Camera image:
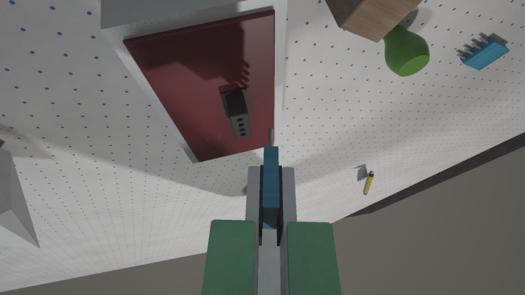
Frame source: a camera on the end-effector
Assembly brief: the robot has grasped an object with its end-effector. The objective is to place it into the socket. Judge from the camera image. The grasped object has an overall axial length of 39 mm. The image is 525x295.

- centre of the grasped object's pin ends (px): (270, 139)
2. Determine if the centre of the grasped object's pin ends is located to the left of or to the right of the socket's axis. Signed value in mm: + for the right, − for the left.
12
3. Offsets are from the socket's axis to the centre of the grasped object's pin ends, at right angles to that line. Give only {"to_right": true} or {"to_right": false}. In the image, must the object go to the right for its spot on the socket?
{"to_right": false}
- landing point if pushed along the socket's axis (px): (263, 115)
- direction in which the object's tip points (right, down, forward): [0.03, -0.80, 0.60]
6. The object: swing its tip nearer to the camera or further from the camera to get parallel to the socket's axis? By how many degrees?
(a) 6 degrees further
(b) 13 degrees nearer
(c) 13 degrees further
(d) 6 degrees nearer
b
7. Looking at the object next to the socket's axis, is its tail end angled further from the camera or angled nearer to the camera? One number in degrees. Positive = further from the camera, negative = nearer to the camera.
-13
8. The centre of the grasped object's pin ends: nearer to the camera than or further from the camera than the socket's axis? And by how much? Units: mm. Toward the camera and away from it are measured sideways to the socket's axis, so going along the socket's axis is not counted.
nearer, 6 mm
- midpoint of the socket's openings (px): (241, 127)
